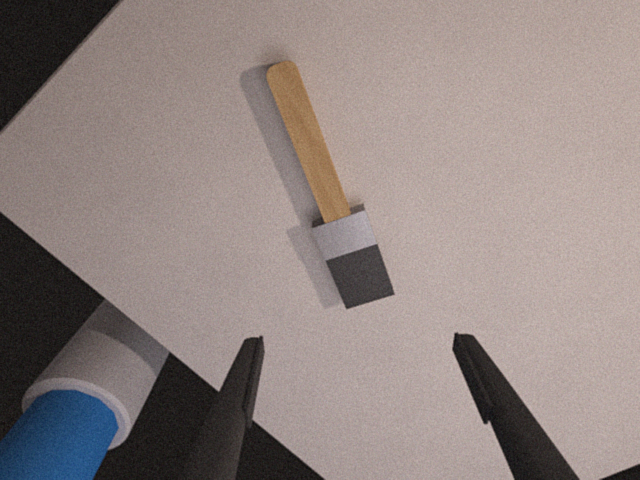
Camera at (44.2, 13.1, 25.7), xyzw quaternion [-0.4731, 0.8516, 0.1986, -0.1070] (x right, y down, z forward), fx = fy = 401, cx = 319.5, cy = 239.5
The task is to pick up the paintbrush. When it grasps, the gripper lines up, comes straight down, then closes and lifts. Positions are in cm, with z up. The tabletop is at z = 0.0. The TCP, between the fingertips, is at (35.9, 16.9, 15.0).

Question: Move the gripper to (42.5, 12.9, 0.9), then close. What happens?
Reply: A finger hits the paintbrush on the way in.

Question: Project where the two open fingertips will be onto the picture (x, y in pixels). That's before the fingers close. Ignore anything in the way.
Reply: (284, 71) and (397, 68)

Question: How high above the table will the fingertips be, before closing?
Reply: 0.9 cm

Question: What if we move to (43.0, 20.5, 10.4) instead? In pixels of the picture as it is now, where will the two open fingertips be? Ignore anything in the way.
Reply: (100, 184) and (259, 180)

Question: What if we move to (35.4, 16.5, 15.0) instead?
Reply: (279, 348) and (467, 345)

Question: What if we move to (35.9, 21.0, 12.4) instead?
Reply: (192, 342) and (343, 340)

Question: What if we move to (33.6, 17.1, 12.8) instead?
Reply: (297, 346) and (453, 344)
